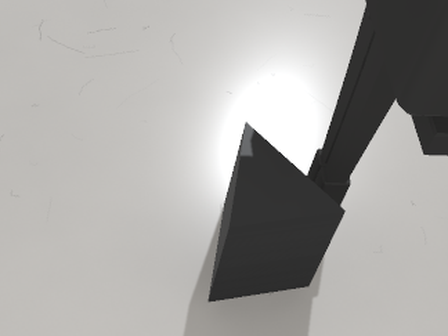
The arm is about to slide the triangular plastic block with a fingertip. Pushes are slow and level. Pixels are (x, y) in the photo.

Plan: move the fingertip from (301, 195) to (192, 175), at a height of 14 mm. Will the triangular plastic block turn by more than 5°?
Yes

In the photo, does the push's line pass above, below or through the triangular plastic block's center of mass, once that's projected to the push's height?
Above it

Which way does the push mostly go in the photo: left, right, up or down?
left
